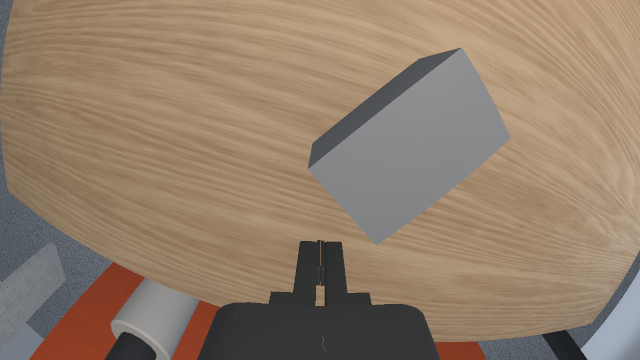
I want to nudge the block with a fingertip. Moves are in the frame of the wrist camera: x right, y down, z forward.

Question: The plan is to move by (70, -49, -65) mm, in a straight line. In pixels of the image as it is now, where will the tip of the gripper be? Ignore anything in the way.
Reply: (467, 177)

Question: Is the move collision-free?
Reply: No.
